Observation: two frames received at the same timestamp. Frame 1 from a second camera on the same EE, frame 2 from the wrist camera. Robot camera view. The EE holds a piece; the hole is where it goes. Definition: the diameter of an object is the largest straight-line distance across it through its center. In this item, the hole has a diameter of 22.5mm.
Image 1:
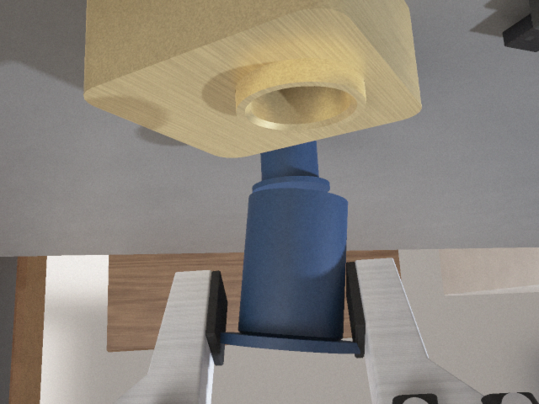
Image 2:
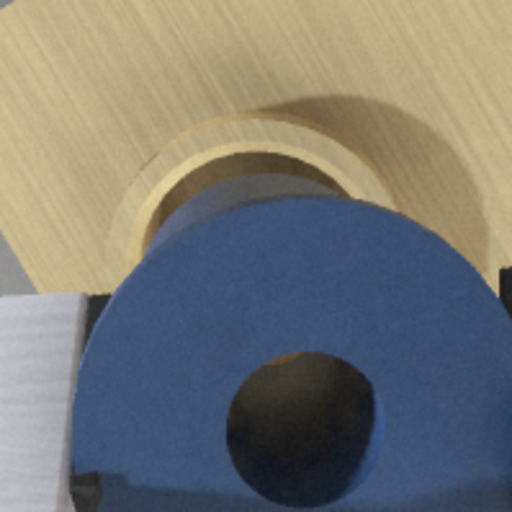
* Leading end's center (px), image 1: (298, 201)
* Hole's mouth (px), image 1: (300, 110)
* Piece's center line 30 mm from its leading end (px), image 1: (289, 343)
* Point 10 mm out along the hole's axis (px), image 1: (303, 153)
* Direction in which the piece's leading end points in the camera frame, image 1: [0.07, -0.97, 0.23]
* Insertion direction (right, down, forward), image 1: [-0.05, -0.97, 0.23]
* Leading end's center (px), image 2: (266, 304)
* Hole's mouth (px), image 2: (257, 272)
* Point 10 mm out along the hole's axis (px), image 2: (251, 298)
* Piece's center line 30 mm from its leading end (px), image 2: (304, 426)
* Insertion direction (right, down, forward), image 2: [0.05, -0.10, 0.99]
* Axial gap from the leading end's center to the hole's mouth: 20.1 mm
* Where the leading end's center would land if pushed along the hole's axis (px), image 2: (275, 250)
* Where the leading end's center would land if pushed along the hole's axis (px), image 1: (292, 114)
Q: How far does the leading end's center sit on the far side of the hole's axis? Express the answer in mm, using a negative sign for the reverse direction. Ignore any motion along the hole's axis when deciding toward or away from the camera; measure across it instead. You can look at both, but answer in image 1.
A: +1.9
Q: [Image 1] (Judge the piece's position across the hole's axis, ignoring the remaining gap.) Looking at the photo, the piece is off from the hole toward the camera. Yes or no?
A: No
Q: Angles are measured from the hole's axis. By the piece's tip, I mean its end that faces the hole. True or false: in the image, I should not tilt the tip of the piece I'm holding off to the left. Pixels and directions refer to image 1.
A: False
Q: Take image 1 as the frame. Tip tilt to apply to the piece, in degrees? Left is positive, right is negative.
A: +7°
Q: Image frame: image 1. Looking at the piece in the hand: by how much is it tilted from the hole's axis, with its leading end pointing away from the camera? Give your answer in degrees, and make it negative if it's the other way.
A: +1
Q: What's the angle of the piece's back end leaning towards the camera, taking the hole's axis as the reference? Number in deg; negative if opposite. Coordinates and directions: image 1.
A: +1
